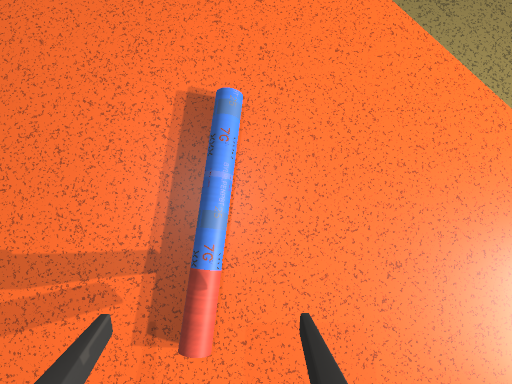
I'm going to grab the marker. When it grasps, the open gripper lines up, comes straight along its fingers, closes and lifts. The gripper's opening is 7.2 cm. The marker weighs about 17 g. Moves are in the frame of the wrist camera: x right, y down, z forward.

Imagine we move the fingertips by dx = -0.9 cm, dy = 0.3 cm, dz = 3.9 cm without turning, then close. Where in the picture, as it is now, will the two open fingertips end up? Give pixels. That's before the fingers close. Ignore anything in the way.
(130, 294) and (270, 294)

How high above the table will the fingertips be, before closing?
0.6 cm

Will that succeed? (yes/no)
yes

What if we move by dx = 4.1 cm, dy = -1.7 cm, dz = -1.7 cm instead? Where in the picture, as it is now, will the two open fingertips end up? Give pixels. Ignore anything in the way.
(214, 294) and (432, 294)

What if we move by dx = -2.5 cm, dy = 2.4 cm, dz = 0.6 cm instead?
(57, 374) and (236, 372)

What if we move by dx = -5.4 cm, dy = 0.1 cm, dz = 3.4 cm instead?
(36, 294) and (182, 294)
